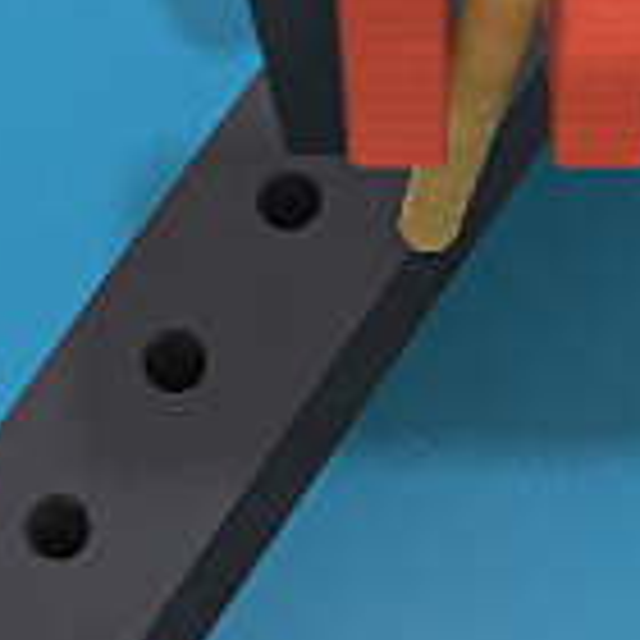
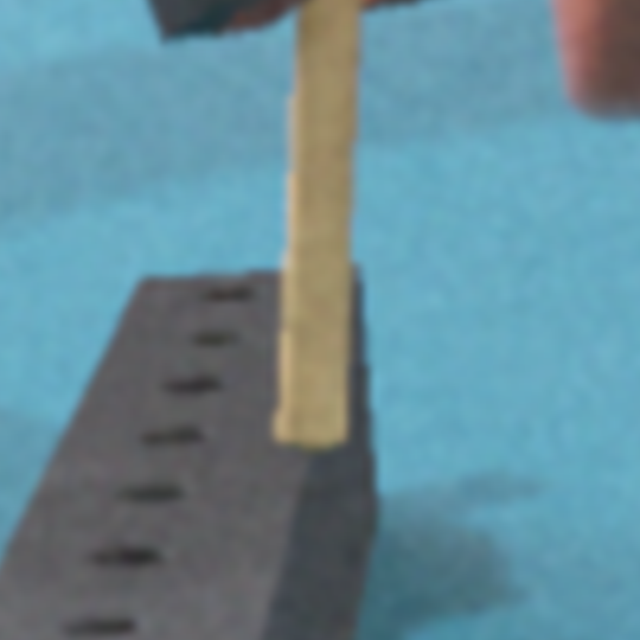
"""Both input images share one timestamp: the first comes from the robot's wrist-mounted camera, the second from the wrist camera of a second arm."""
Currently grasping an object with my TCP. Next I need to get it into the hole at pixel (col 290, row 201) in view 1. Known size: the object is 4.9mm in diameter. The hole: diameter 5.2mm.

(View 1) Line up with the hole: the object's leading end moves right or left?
Left

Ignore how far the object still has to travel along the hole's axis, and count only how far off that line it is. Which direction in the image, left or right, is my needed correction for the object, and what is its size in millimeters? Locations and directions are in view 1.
Left, 11.1 mm

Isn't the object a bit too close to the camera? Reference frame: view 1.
Yes

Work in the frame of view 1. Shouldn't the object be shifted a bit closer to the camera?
No

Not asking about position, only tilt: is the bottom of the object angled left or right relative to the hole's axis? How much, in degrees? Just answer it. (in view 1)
Left, 7 degrees

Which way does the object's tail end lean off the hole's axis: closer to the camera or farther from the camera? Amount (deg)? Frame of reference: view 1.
Closer, 2 degrees

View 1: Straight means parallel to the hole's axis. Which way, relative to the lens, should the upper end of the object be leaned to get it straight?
Away from the lens
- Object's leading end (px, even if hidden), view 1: x=428, y=227
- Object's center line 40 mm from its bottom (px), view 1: x=495, y=20
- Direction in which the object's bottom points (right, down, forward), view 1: [-0.13, 0.30, 0.95]
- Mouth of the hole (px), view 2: x=154, y=492
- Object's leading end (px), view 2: x=311, y=445
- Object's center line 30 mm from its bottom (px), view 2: x=327, y=48
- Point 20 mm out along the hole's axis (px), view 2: x=131, y=232
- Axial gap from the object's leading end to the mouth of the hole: 2.0 mm
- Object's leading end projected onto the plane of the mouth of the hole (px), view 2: x=313, y=470
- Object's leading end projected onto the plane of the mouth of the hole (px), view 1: x=428, y=234
